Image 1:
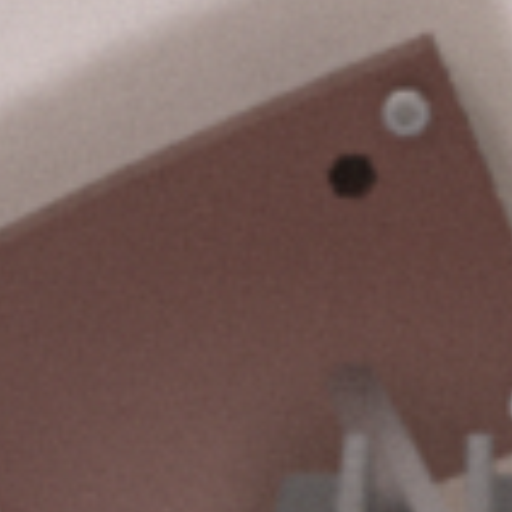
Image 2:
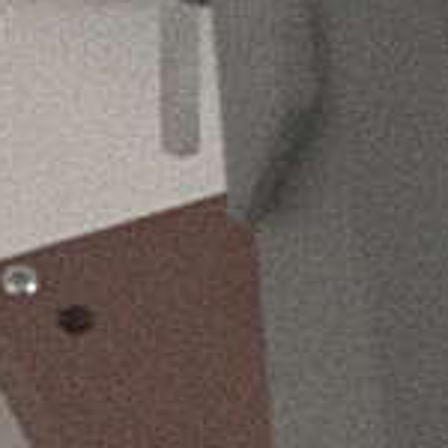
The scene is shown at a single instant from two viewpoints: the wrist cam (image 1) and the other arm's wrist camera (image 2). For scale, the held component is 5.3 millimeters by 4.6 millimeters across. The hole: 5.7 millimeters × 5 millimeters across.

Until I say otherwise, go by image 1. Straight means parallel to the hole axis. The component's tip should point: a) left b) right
b
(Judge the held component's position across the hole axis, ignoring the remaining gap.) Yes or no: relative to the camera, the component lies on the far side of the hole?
Yes
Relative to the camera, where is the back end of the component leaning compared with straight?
Toward the camera
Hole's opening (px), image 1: (352, 176)
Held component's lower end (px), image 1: (351, 385)
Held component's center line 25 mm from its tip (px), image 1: (405, 498)
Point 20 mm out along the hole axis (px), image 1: (349, 228)
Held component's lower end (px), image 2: (180, 148)
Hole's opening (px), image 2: (75, 319)
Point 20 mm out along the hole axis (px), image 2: (79, 204)
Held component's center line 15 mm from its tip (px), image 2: (179, 40)
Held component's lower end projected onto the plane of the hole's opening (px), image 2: (169, 319)
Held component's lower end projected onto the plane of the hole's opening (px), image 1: (355, 283)
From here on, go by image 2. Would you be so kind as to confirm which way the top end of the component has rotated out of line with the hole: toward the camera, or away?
Away
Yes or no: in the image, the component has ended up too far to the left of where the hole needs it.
No
